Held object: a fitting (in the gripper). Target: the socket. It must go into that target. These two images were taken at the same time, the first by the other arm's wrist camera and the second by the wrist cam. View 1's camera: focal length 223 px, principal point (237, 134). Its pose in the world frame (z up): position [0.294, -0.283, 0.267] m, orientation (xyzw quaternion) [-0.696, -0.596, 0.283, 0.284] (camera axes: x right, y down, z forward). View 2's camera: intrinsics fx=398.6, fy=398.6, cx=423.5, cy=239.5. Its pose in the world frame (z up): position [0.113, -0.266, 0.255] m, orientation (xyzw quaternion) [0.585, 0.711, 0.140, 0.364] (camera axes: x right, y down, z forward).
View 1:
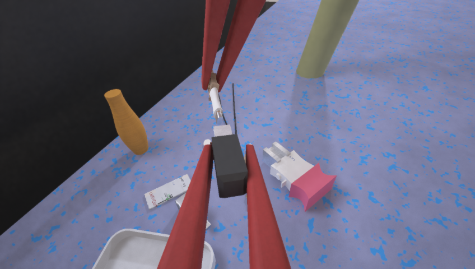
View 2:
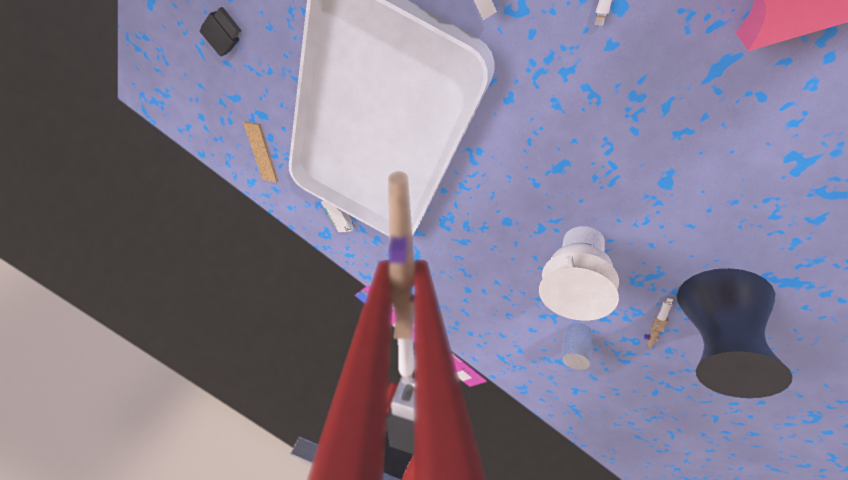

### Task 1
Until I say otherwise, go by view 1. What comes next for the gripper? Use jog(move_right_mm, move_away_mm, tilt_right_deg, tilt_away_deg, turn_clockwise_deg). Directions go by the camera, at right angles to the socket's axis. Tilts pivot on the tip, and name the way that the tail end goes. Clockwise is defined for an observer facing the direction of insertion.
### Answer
jog(-0.1, 0.0, 0, 0, 14)
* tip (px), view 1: (219, 121)
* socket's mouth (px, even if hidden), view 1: (222, 133)
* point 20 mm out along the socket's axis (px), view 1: (216, 106)
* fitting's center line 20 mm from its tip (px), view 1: (214, 97)
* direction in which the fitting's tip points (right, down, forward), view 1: [0.19, 0.65, -0.74]
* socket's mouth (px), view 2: (407, 391)
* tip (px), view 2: (407, 376)
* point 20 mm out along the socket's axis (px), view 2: (406, 352)
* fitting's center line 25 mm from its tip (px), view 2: (404, 319)
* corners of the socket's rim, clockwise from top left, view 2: (406, 382), (415, 385), (409, 401), (400, 398)
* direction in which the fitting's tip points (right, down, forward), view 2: [0.00, 0.76, 0.66]
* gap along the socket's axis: 0.0084 m
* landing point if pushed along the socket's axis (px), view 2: (408, 392)
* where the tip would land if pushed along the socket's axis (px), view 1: (222, 133)
